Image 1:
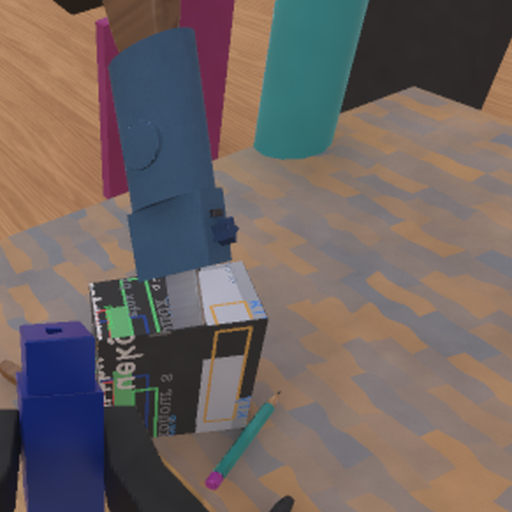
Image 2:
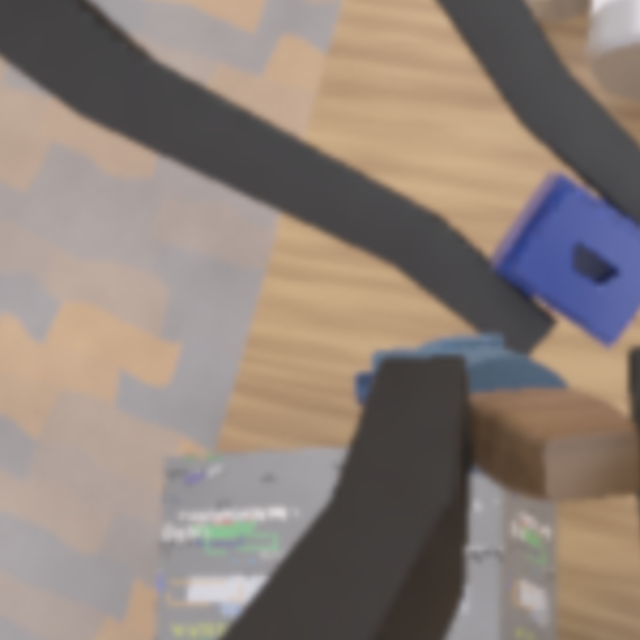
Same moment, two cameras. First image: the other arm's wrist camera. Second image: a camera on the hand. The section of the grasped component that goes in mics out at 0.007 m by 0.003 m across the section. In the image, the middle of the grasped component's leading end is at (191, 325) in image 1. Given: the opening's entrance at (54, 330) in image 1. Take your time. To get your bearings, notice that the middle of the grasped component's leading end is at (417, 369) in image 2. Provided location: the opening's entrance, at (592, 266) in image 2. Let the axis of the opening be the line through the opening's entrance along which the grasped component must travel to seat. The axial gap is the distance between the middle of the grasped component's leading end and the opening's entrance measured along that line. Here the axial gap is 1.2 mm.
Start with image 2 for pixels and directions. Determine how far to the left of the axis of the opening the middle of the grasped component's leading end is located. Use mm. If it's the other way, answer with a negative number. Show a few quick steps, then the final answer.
Leading end at (417, 369), opening at (592, 266)
Gap along the axis ≈ 1.2 mm
Pushed straight in, it lands at (418, 368)
Its miss has a component of 173.9 px left
Scale that way ≈ 6.92 px/mm
Offset = 173.9 / 6.92 = 25.1 mm
So: 25.1

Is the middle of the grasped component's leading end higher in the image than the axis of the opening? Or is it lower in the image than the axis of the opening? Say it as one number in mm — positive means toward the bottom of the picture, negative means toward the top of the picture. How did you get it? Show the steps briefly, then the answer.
Leading end at (417, 369), opening at (592, 266)
Gap along the axis ≈ 1.2 mm
Pushed straight in, it lands at (418, 368)
Its miss has a component of 101.5 px toward the bottom of the picture
Scale that way ≈ 6.92 px/mm
Offset = 101.5 / 6.92 = 14.7 mm
So: 14.7

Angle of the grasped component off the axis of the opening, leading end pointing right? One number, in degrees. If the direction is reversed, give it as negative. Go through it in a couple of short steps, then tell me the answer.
Leading end at (417, 369)
50 mm back along its center line: (505, 417)
If it were straight, that would be at (403, 431)
The difference has a component of 101.0 px right
At about 9.07 px/mm, that's 101.0 / 9.07 = 11.1 mm
Its back end leans asin(11.1 / 50) = 13° that way, so its leading end points left
So: -13

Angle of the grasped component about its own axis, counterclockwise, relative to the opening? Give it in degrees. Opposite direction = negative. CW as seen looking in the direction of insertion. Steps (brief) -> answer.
Across its leading end, its midline runs from (417, 359) to (418, 379)
Matched to the opening, that would run from (423, 360) to (412, 378)
So it's rolled about 37° counterclockwise
So: 37

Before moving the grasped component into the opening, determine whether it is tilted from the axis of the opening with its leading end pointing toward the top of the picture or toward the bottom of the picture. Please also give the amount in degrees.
Down, 1°
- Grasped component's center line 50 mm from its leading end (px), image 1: (150, 52)
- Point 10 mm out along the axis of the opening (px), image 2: (599, 271)
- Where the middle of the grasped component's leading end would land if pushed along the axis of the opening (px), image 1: (191, 331)

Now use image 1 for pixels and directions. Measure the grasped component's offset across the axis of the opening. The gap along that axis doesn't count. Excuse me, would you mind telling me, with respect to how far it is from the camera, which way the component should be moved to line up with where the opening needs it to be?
Farther from the camera
